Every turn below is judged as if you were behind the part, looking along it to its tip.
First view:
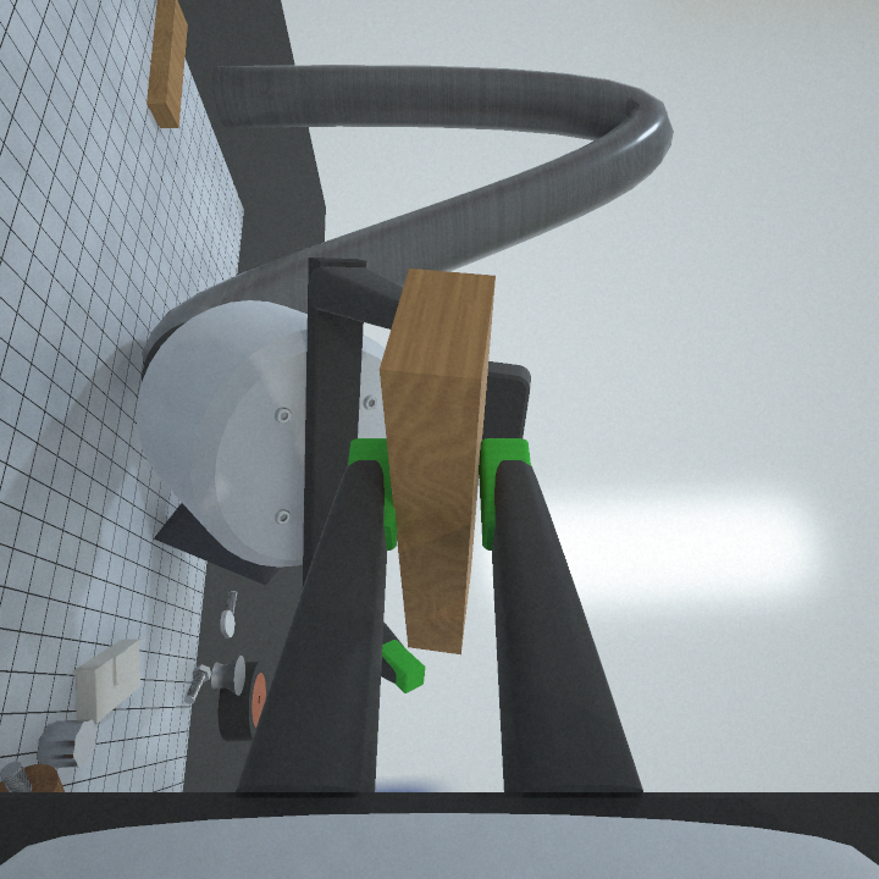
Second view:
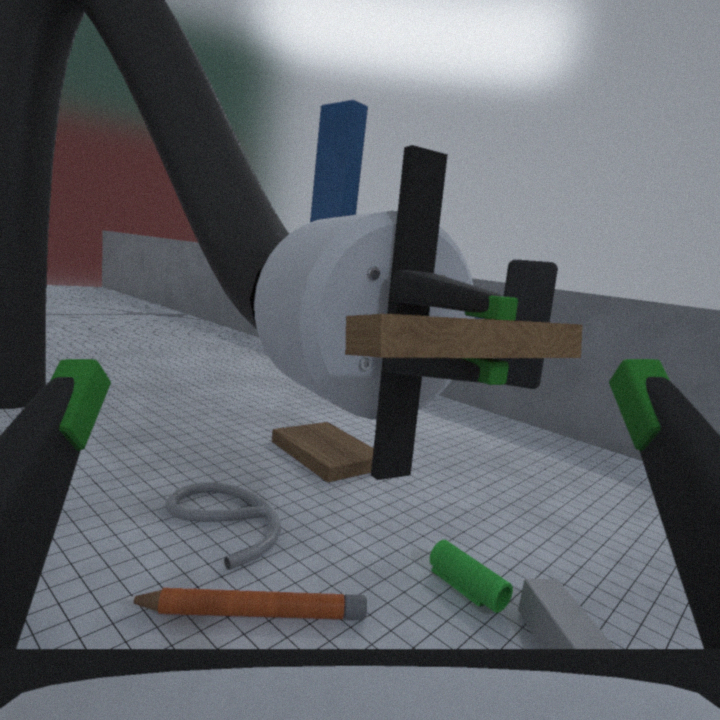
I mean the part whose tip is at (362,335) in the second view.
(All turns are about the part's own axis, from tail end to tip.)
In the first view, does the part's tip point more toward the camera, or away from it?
away
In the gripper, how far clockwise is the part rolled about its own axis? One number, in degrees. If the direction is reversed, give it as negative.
8.0
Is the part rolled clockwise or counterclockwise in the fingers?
clockwise
